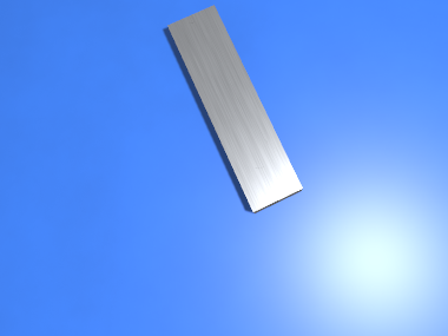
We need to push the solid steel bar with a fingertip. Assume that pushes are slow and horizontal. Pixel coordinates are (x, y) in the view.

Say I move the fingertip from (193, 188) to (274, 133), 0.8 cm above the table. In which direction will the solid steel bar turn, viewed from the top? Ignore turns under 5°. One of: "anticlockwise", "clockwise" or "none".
anticlockwise
